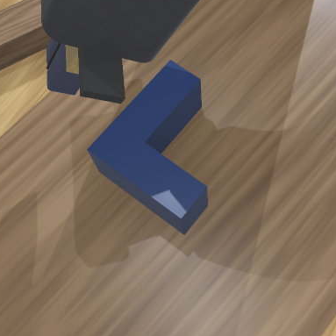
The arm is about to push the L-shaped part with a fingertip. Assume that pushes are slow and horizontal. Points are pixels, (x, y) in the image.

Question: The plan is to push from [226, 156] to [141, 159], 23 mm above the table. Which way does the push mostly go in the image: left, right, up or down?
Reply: left

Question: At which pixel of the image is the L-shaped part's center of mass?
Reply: [154, 149]

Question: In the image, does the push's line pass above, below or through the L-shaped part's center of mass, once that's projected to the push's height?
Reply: Below it

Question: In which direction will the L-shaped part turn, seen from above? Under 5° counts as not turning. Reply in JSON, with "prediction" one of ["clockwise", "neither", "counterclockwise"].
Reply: {"prediction": "clockwise"}
